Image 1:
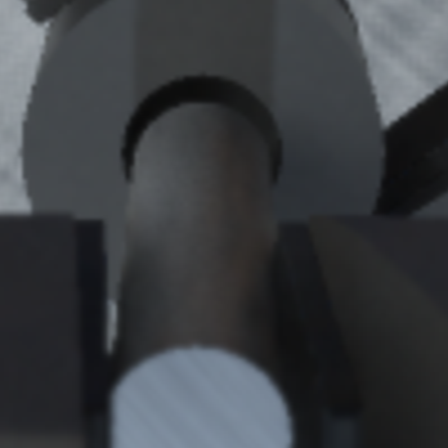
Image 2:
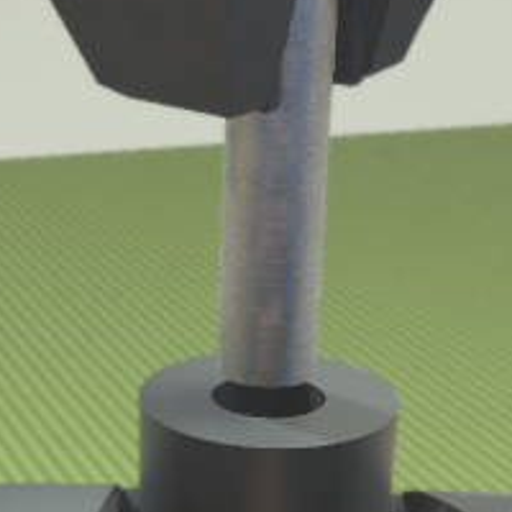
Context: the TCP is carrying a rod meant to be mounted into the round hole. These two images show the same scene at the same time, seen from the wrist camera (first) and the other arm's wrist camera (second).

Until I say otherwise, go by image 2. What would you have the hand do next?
It's lined up and straight, so slide it straight in.
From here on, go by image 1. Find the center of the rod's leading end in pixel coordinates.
(201, 169)
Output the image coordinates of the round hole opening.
(201, 153)
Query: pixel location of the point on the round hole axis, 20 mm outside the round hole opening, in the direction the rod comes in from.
(201, 239)
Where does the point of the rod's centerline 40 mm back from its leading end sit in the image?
(197, 374)
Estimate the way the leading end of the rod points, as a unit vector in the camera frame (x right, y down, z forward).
[0.08, -0.28, 0.96]
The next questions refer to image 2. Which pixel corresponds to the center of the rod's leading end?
(265, 369)
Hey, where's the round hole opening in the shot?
(268, 396)
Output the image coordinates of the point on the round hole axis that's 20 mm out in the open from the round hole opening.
(278, 173)
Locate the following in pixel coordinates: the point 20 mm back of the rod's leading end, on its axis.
(276, 143)
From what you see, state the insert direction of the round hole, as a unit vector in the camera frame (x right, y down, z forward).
[-0.02, 0.88, 0.47]
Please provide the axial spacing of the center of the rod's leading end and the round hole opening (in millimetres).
2 mm
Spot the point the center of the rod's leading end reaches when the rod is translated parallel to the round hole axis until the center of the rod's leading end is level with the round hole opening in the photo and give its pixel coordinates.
(264, 394)
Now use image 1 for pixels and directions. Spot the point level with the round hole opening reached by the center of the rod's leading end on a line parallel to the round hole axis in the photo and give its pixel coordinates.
(201, 159)
